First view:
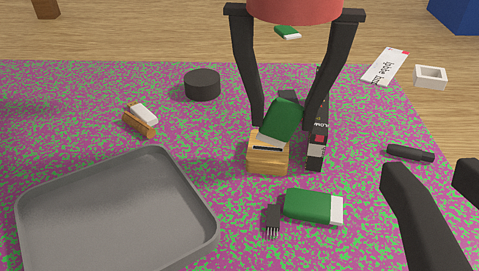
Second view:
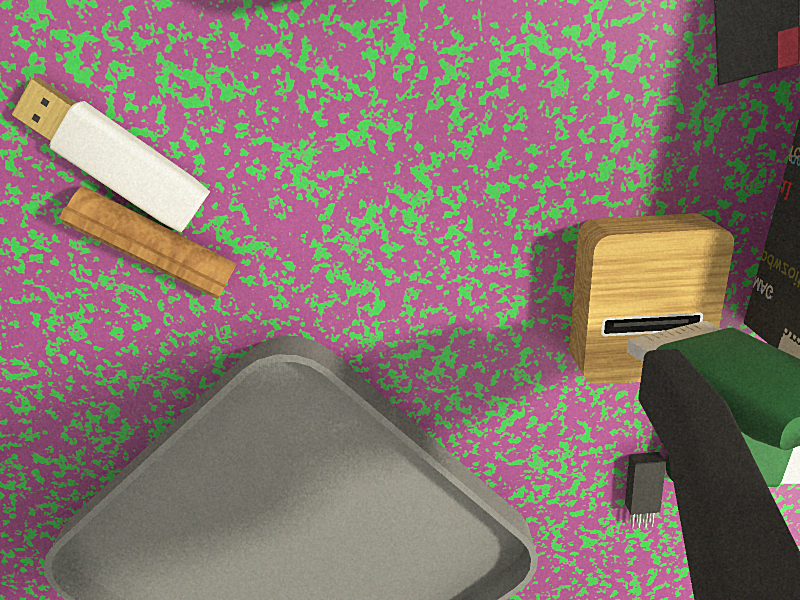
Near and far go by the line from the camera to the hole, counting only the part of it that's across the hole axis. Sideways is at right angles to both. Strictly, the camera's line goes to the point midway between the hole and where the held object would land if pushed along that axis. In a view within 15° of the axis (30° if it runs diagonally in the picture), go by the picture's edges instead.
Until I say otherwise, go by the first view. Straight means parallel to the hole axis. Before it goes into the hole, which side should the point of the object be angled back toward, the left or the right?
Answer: It should be angled back toward the right.
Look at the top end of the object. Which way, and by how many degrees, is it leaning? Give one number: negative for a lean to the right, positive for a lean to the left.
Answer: -19°
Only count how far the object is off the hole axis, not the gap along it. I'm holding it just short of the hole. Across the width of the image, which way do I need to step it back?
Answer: To the left.
